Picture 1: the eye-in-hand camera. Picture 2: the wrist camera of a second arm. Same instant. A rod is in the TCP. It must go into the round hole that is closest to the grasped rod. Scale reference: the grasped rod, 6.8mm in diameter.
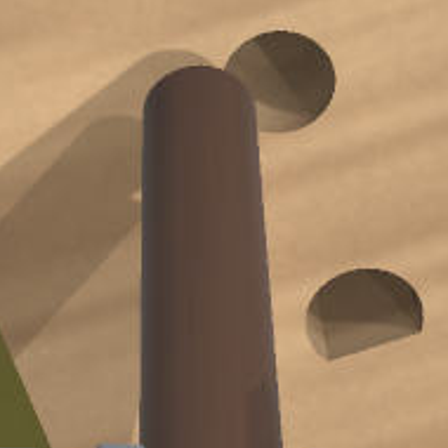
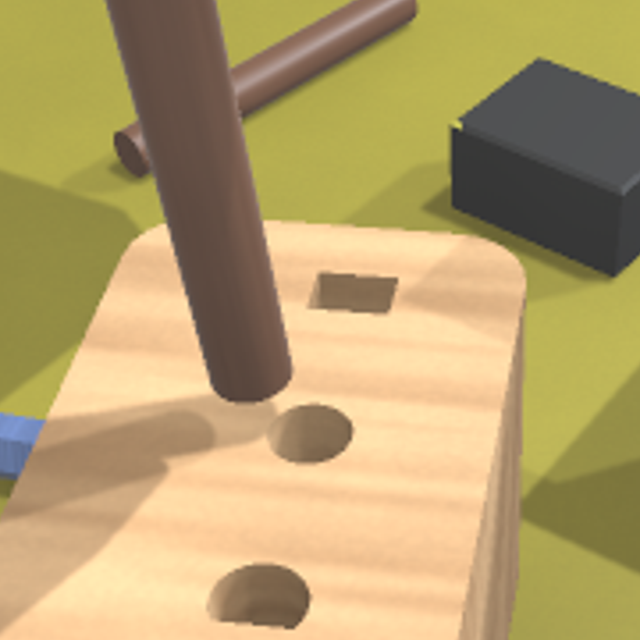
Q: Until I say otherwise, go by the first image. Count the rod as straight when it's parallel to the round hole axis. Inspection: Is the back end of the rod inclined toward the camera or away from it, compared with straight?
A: The back end is inclined 3° away from the camera.
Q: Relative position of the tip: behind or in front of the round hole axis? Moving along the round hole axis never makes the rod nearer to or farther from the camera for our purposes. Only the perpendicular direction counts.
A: In front
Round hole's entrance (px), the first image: [278, 82]
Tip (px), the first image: [199, 115]
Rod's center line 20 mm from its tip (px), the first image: [206, 309]
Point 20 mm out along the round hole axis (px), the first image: [307, 249]
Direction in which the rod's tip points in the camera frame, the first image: [-0.03, -0.42, 0.91]
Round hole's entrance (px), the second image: [310, 433]
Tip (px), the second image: [251, 373]
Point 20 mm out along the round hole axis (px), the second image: [282, 225]
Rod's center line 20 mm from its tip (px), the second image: [199, 158]
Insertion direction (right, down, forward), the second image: [0.03, 0.60, 0.80]
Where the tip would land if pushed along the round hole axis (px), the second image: [258, 414]
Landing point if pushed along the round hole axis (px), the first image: [196, 82]
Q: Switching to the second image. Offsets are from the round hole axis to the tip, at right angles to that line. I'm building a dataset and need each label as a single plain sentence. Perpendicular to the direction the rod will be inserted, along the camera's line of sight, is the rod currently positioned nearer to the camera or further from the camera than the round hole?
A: It is positioned further from the camera.
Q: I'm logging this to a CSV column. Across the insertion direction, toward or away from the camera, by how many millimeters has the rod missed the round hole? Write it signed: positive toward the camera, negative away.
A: -3
